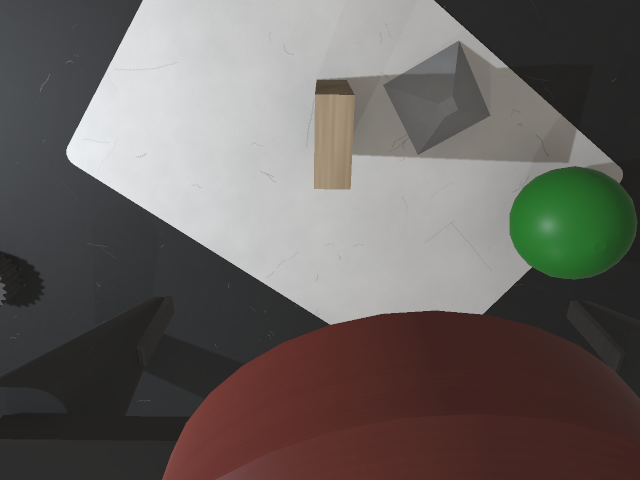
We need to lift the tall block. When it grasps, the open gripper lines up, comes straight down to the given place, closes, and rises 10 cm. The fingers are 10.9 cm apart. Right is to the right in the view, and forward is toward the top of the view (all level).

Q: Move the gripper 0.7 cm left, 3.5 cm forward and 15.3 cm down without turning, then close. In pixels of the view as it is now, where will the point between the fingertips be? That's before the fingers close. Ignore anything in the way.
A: [333, 101]

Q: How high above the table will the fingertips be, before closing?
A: 5.7 cm

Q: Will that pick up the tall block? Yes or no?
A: Yes

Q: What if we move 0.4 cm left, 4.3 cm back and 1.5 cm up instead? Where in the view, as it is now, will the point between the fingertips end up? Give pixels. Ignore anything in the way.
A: [356, 463]

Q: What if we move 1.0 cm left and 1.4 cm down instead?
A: [333, 280]

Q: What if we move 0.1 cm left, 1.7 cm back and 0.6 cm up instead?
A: [368, 369]

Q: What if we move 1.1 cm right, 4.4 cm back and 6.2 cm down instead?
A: [376, 314]

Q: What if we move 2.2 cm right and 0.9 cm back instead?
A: [445, 333]

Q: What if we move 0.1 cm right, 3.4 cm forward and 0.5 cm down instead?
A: [380, 184]

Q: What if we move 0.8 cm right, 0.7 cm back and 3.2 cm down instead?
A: [385, 272]

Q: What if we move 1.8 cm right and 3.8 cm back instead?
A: [424, 410]
